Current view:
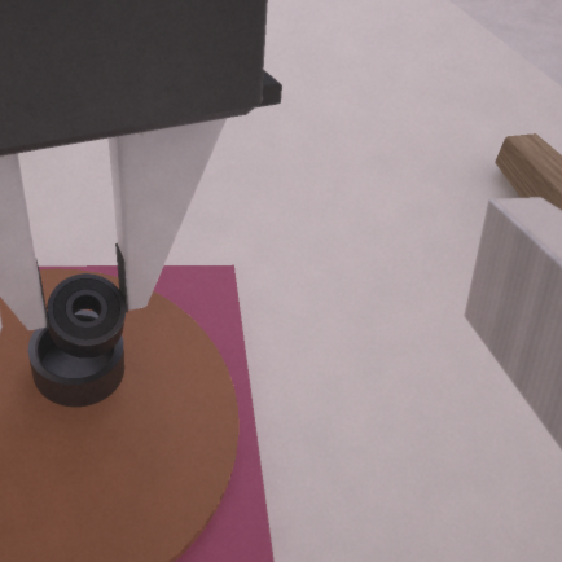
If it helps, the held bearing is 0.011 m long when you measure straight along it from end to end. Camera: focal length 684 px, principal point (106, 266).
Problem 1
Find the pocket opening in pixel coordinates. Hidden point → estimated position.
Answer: (75, 345)

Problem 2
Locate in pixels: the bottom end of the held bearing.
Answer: (85, 322)

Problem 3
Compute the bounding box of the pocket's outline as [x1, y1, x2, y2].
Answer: [37, 316, 114, 376]

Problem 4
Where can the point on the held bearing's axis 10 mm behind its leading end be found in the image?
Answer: (86, 310)

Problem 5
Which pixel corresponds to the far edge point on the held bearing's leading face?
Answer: (82, 288)

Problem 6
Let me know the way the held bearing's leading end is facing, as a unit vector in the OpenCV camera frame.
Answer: [-0.04, 0.47, 0.88]

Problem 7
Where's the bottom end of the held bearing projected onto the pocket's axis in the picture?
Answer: (74, 333)

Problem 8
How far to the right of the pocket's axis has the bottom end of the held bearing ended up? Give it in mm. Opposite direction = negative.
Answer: 4

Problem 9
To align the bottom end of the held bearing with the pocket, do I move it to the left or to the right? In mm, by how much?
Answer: left, 4 mm

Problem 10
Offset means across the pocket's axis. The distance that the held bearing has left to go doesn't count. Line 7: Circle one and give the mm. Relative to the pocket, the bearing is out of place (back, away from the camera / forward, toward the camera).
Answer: Back, away from the camera, 4 mm

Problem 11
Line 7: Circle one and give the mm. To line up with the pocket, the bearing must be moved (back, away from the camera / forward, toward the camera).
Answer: Forward, toward the camera, 4 mm

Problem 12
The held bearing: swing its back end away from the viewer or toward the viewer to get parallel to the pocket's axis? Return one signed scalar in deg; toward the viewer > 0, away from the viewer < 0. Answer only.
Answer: -18

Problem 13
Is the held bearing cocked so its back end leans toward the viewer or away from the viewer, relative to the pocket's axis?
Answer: toward
